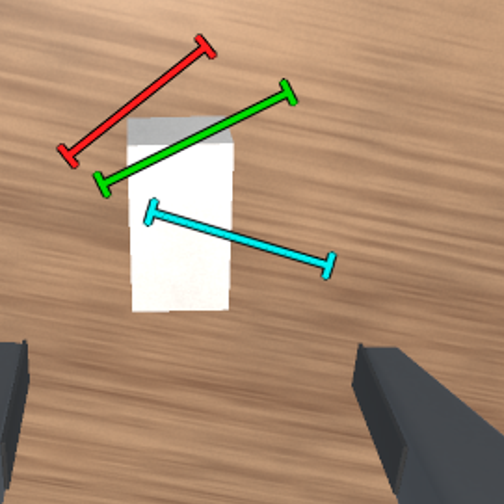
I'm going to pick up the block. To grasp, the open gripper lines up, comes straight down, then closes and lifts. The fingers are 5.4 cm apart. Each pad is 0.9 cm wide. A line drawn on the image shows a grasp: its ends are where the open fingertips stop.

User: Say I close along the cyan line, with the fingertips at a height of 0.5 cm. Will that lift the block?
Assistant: No
